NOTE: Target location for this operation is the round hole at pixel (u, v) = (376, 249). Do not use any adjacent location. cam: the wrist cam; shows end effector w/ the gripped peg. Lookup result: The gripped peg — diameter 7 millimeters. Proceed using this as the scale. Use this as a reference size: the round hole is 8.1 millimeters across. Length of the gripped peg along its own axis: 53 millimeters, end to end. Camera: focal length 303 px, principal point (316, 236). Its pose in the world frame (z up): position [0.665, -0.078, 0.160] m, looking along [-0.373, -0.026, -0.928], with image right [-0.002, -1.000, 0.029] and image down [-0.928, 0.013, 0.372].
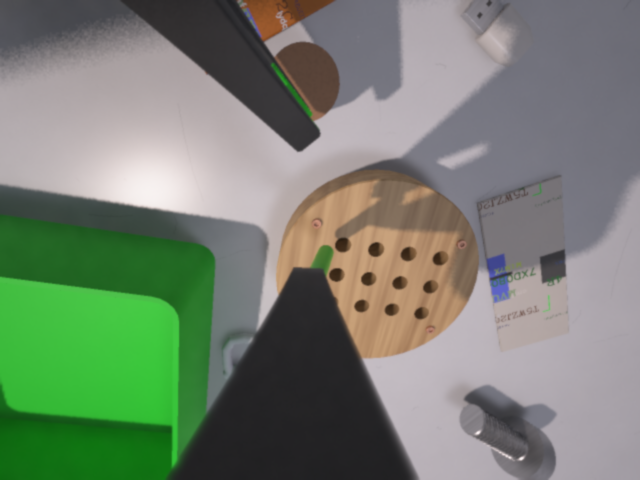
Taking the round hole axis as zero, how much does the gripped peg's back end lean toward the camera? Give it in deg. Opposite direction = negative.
9
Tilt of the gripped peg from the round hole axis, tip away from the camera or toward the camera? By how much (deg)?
9° away
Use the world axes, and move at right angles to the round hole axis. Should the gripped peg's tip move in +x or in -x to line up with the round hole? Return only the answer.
-x
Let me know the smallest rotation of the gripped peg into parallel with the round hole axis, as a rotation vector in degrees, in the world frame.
[11, -5, 0]
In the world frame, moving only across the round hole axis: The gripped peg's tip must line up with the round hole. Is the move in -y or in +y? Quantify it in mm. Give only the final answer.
25.6 mm -y
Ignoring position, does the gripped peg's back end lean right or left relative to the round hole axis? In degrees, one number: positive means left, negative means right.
9
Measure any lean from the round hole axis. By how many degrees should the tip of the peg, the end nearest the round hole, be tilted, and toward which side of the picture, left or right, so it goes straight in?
9° to the left
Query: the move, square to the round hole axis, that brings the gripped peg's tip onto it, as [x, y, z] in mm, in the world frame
[-5.5, -25.6, 0.0]
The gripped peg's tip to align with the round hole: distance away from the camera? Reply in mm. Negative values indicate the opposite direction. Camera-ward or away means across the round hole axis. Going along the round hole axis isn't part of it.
13.6
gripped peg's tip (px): (325, 252)
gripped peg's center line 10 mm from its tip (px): (322, 260)
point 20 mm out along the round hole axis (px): (386, 268)
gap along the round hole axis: 14.2 mm
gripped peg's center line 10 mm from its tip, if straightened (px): (327, 262)
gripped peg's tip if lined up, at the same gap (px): (382, 262)
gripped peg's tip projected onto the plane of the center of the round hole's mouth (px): (324, 240)
